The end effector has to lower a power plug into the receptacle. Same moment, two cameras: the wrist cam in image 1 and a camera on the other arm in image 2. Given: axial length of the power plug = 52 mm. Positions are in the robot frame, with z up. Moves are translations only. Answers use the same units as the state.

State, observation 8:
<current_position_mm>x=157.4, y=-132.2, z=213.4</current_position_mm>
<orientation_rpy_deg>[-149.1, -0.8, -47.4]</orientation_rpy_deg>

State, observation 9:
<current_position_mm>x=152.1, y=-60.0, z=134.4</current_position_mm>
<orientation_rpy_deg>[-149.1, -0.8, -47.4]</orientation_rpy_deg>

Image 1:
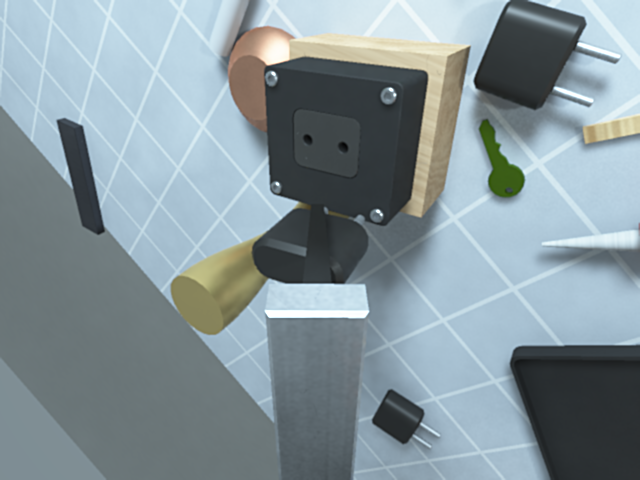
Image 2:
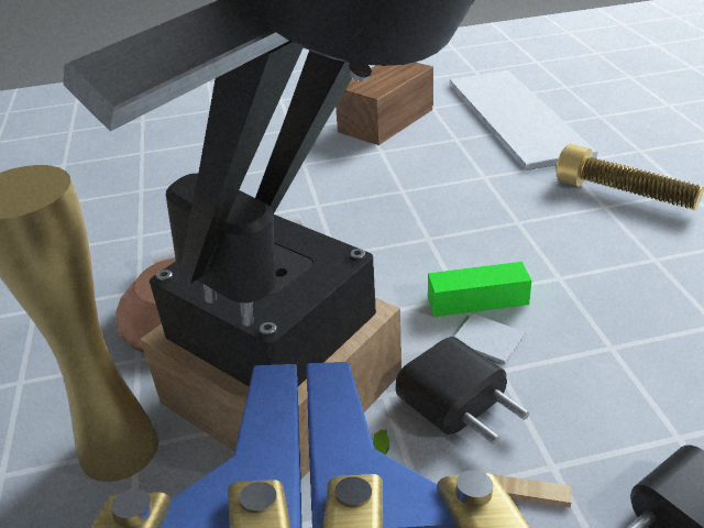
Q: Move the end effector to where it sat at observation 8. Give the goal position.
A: x=157.4, y=-132.2, z=213.4
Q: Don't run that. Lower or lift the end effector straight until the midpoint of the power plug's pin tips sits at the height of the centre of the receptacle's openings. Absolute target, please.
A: x=152.1, y=-60.0, z=130.5
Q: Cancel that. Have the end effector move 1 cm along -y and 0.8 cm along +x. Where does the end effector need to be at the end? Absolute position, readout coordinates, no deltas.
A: x=160.1, y=-70.0, z=134.4
